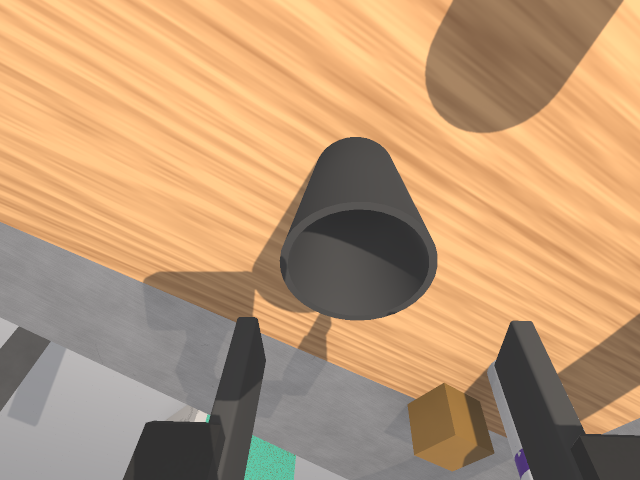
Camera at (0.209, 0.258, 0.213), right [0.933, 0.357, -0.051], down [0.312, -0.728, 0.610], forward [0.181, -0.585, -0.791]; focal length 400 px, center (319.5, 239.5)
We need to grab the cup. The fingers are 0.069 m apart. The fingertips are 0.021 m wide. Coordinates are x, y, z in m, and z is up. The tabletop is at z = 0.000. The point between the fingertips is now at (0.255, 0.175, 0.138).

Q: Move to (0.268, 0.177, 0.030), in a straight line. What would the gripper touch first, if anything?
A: The cup

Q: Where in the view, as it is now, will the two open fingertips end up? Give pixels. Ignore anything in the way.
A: (322, 174) and (459, 172)
